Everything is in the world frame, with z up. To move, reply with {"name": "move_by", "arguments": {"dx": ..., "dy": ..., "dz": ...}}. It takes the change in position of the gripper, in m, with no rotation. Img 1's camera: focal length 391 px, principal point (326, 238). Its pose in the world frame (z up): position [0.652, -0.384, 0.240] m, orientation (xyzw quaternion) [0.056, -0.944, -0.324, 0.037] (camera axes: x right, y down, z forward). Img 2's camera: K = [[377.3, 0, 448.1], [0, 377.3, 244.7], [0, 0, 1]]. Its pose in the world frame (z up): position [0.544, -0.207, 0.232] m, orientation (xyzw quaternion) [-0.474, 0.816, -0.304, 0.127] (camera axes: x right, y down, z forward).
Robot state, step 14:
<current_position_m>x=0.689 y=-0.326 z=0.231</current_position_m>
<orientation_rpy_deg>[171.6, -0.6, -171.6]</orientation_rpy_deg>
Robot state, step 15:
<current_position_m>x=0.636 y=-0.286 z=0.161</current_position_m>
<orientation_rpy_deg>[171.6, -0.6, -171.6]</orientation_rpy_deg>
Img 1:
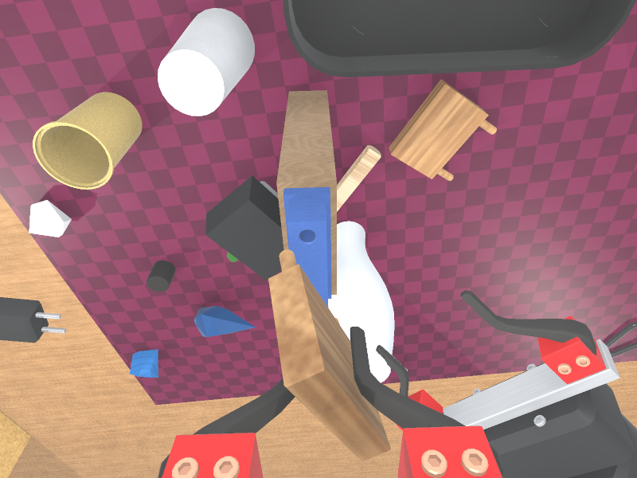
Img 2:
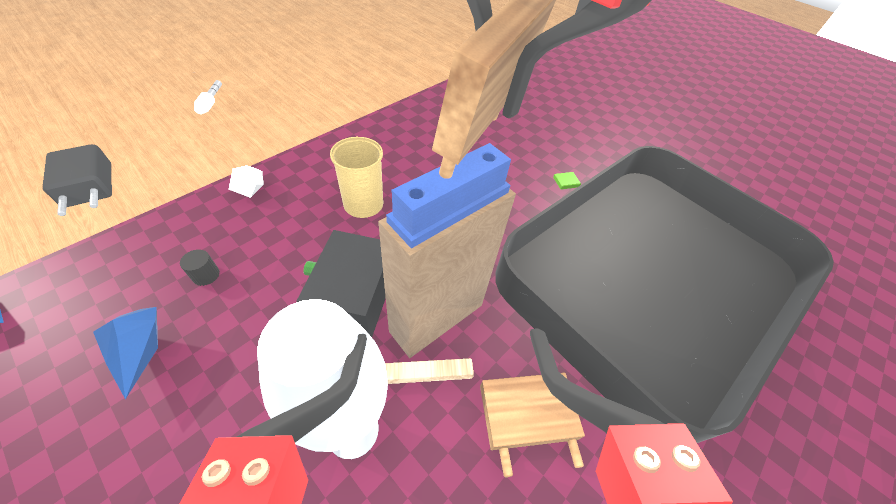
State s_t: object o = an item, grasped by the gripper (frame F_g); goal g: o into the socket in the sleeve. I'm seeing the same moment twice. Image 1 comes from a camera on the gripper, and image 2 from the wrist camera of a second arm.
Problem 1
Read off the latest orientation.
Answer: [171.6, -0.6, -171.6]
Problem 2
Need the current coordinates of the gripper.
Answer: x=0.636 y=-0.286 z=0.161
